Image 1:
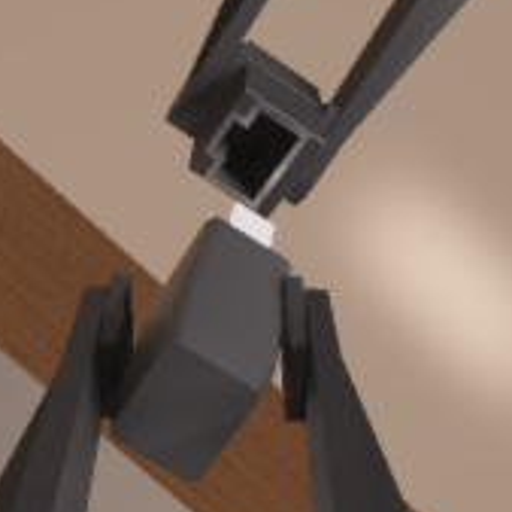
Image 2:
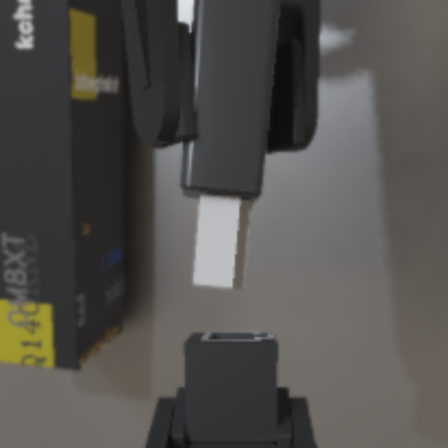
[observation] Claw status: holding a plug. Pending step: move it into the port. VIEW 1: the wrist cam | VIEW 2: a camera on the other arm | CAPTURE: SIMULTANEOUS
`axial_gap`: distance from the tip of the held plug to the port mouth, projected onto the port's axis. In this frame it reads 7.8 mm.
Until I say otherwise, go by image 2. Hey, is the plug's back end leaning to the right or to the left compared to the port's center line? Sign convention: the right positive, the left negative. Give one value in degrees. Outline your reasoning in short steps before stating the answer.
Tip at (212, 286)
30 mm back along its center line: (227, 104)
If it were straight, that would be at (210, 103)
The difference has a component of 17.2 px to the right
At about 5.99 px/mm, that's 17.2 / 5.99 = 2.9 mm
Its back end leans asin(2.9 / 30) = 6° that way, so its tip points to the left
Answer: +6

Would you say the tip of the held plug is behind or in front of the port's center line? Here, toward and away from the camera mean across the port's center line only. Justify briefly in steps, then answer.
Image 2: tip at (212, 286), port at (232, 336)
Image 1: tip at (234, 244), port at (256, 156)
Let g be the gap along the axis, d the offset away from image 2's camera, and s the offset to the right in image 2
s ≈ -3.3 mm
In image 2 it looks 8.7 mm out along the axis: 1.0 g + 0.09 d = 8.7
In image 1 it looks 12.8 mm out along the axis: 0.34 g + 0.81 d - 0.48 s = 12.8
Solving: g = 7.7 mm, d = 10.6 mm
Answer: behind
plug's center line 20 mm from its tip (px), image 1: (217, 301)
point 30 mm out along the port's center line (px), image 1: (252, 241)
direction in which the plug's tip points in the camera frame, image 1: [0.12, -0.46, 0.88]
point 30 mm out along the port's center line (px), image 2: (231, 142)
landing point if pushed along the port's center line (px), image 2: (212, 330)
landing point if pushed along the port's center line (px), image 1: (236, 223)
